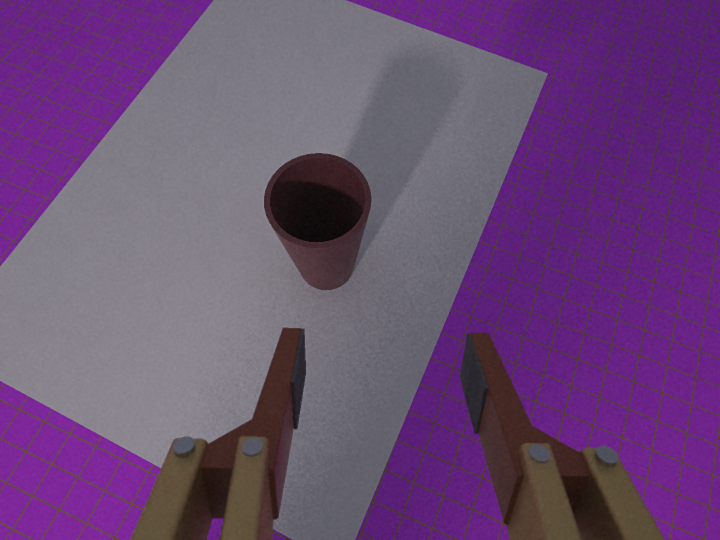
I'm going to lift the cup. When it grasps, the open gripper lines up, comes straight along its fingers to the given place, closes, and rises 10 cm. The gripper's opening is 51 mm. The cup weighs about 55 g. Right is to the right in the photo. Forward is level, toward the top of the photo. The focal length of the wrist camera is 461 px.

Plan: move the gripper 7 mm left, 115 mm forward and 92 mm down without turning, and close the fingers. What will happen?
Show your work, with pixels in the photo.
Open fingertips: (316, 187) and (402, 189)
Their height above the table: 96 mm
Way in: clear.
The fingers overlap it by 23 mm from their tips.
Width at the pads: 9 mm
Once gripped, the pads press on it about 15° from head-on.
Weight: about 55 g
Center of mass: (323, 237)
The pads can hold that.
Answer: It's held firmly, and lifts cleanly.

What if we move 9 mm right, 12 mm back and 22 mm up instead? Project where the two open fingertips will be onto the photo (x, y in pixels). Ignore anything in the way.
(330, 382) and (518, 386)

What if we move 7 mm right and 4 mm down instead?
(326, 353) and (479, 357)

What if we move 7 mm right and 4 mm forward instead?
(326, 338) and (482, 342)

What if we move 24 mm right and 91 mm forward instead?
(375, 119) and (505, 123)

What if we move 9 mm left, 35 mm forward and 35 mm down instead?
(294, 283) and (415, 286)

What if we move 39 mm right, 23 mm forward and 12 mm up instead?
(429, 273) and (589, 277)

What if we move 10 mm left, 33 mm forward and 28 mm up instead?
(267, 218) and (443, 223)

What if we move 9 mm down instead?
(307, 355) and (457, 359)
